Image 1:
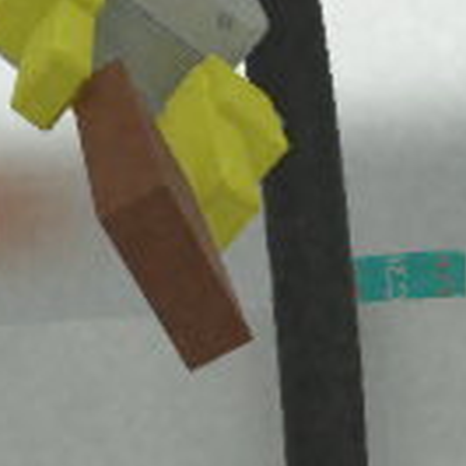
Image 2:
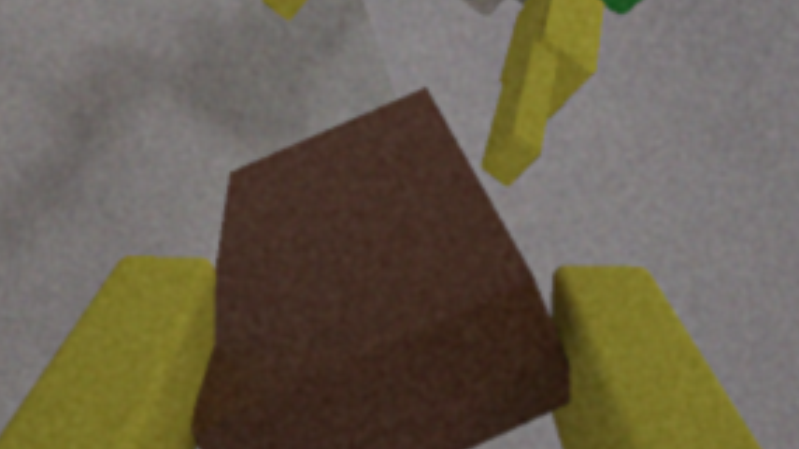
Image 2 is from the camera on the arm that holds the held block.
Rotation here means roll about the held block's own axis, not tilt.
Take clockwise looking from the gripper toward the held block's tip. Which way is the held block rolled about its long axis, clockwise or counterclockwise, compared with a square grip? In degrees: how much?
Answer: 23 degrees counterclockwise
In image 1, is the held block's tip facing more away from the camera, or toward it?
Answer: toward
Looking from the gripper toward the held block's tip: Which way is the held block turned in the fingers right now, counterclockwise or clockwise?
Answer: counterclockwise
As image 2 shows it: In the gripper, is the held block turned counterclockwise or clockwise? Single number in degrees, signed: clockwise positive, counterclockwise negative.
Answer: -23
